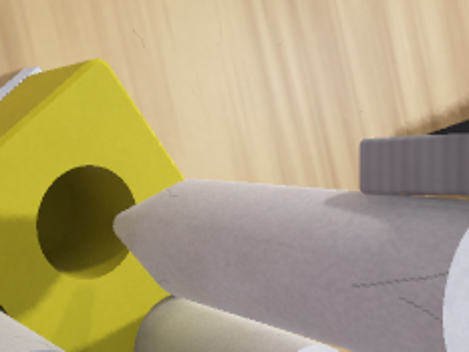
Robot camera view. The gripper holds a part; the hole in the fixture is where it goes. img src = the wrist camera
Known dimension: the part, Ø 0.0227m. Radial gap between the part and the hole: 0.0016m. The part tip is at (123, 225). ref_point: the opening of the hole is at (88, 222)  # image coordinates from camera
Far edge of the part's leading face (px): (133, 227)
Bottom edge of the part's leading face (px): (121, 237)
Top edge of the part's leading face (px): (126, 212)
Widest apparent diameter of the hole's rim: 115 px
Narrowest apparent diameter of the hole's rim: 100 px
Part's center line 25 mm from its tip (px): (209, 241)
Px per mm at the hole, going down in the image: 4.5
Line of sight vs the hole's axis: 30 degrees
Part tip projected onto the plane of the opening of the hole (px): (106, 221)
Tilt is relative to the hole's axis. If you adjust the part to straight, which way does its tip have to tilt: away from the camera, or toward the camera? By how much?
Away from the camera, 6 degrees
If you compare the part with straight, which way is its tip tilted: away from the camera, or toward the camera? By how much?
Toward the camera, 6 degrees
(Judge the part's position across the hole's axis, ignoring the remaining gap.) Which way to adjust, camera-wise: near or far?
Near.
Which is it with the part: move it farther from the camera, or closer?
Move it closer to the camera, 4.6 mm.
